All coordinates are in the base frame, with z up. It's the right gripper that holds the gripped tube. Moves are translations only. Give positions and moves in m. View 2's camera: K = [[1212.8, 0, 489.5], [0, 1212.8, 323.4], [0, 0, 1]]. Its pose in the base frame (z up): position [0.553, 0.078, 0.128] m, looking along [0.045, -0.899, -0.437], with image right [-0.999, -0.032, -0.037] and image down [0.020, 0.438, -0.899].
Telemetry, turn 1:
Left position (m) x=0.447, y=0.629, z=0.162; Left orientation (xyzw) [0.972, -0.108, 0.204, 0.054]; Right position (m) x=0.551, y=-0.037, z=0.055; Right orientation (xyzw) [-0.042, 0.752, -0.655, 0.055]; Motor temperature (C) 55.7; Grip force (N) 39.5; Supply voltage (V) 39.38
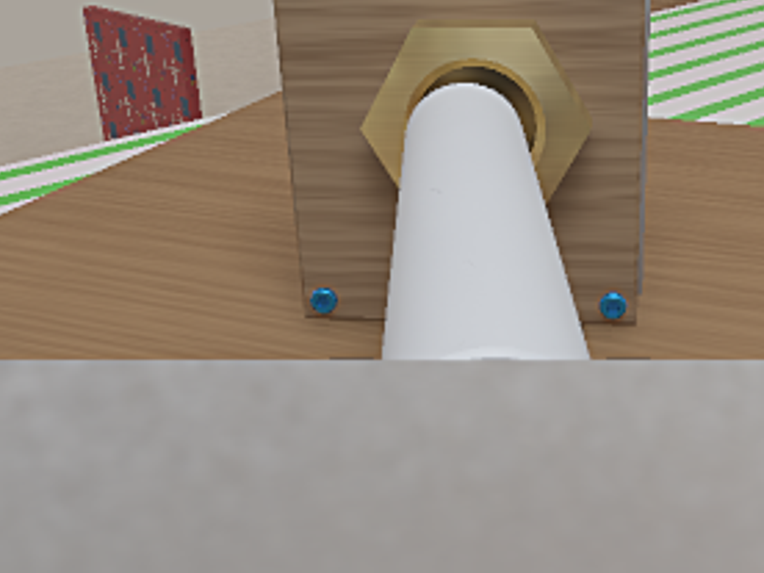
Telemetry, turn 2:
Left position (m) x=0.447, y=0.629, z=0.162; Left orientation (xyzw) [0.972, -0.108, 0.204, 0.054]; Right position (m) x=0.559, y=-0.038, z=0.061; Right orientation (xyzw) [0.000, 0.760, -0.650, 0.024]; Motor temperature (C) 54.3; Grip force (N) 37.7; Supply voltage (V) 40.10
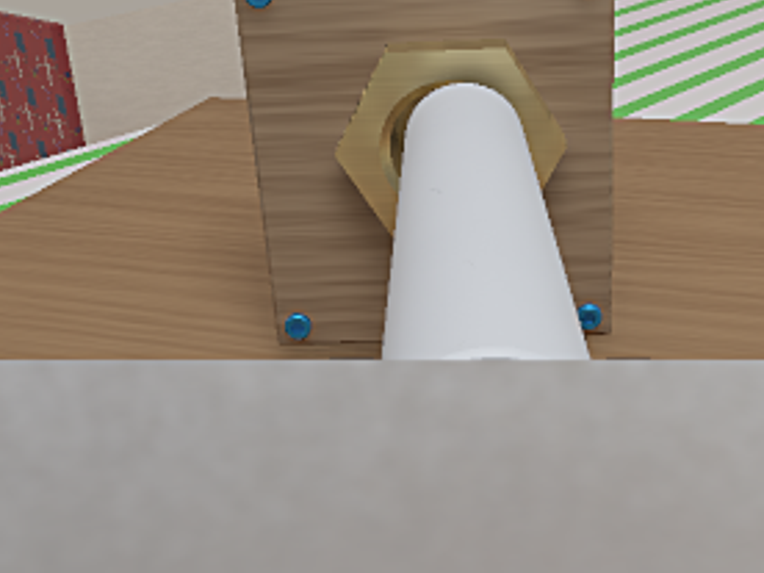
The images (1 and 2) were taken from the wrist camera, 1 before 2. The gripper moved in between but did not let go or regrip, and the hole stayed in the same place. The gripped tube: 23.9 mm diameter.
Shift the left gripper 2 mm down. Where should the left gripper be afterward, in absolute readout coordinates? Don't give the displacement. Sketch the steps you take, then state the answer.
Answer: Now at x=0.447, y=0.629, z=0.162
Move by x=0.000, y=0.000, z=-0.002
x: 0.447 + 0.000 = 0.447
y: 0.629 + 0.000 = 0.629
z: 0.162 - 0.002 = 0.160
So: x=0.447, y=0.629, z=0.160
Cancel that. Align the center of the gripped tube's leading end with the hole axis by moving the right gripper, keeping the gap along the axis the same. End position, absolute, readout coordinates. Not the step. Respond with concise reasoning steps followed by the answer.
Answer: Now at x=0.559, y=-0.038, z=0.061
Move by x=0.003, y=0.000, z=-0.004
x: 0.559 + 0.003 = 0.562
y: -0.038 + 0.000 = -0.038
z: 0.061 - 0.004 = 0.057
So: x=0.562, y=-0.038, z=0.057
